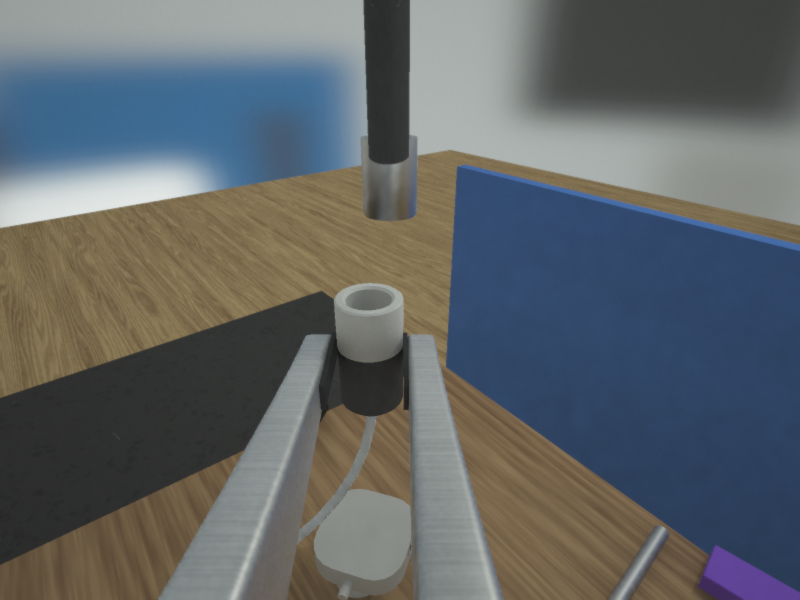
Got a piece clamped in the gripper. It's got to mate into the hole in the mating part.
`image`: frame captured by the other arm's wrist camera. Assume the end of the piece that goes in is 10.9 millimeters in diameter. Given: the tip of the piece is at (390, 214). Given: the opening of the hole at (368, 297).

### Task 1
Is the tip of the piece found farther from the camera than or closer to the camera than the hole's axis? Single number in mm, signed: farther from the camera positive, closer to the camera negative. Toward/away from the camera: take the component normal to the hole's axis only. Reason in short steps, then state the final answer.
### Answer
Leading end at (390, 214), hole at (368, 297)
Gap along the axis ≈ 22.4 mm
Pushed straight in, it lands at (391, 310)
Its miss has a component of 13.0 px closer to the camera
Scale that way ≈ 2.06 px/mm
Offset = 13.0 / 2.06 = 6.3 mm
So: -6.3

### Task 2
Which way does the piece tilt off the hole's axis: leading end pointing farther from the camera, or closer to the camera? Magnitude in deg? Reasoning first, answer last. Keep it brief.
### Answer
If it were straight, the piece would be seen about 72° from end-on
It's seen about 75° from end-on
Its back end leans 75 - 72 = 3° farther from the camera, so its leading end points closer to the camera
So: closer, 3°

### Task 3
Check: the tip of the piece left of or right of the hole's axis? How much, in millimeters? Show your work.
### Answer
Leading end at (390, 214), hole at (368, 297)
Gap along the axis ≈ 22.4 mm
Pushed straight in, it lands at (391, 310)
Its miss has a component of 22.1 px right
Scale that way ≈ 4.32 px/mm
Offset = 22.1 / 4.32 = 5.1 mm
So: right, 5.1 mm

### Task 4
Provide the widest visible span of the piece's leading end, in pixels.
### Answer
50 px

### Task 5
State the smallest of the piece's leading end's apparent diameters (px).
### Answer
13 px

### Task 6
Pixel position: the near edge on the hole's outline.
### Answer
(368, 309)

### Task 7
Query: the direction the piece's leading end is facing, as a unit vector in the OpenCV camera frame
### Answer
[0.01, 0.90, 0.43]

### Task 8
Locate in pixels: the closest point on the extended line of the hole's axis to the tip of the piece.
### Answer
(365, 205)

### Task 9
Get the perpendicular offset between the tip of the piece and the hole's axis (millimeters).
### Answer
8.1 mm
